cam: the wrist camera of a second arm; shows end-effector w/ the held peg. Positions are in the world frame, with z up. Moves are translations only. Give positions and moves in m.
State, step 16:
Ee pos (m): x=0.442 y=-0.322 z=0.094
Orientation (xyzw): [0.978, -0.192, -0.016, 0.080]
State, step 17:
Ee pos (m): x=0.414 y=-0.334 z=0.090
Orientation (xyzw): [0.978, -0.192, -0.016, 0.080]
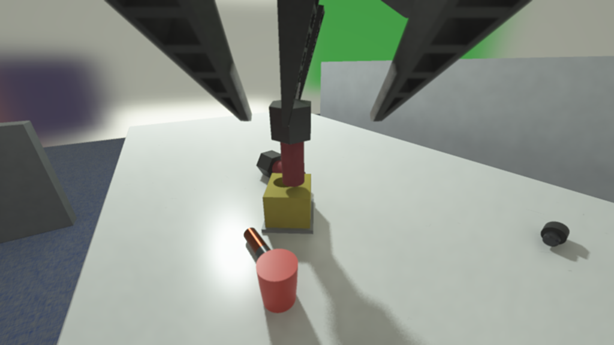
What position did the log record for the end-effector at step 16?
x=0.442 y=-0.322 z=0.094
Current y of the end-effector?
-0.334 m
